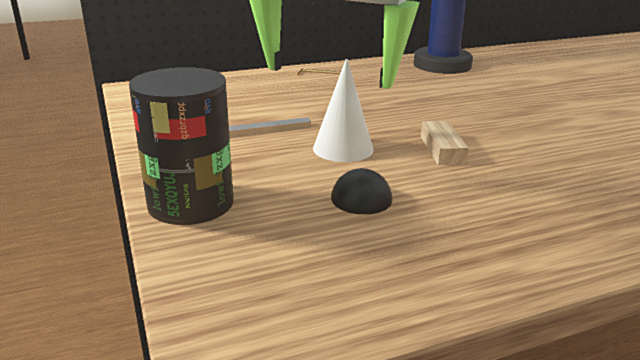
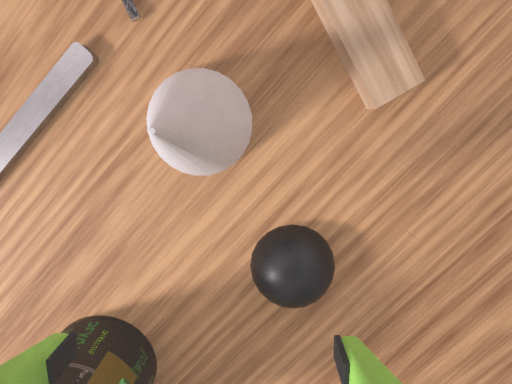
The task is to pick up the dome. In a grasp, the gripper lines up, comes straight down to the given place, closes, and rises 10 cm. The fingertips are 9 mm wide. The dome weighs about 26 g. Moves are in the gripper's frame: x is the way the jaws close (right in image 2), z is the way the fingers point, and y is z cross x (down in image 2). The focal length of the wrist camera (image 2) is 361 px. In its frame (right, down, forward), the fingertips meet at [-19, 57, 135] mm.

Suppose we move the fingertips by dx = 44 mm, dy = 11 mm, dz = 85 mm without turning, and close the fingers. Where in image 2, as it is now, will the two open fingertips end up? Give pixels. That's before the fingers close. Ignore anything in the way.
[219, 273] and [377, 274]

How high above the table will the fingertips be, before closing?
17 mm

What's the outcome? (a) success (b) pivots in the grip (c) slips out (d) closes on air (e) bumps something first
c

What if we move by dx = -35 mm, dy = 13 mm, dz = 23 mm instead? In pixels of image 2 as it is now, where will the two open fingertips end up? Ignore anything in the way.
[29, 335] and [243, 338]

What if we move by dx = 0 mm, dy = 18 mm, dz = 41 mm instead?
[122, 322] and [315, 324]

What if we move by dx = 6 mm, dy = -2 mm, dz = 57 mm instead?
[141, 272] and [323, 274]

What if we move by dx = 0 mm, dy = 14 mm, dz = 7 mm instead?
[89, 363] and [328, 366]

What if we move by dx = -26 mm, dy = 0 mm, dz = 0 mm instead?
[9, 341] and [264, 344]

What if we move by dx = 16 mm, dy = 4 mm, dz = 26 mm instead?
[143, 314] and [359, 316]
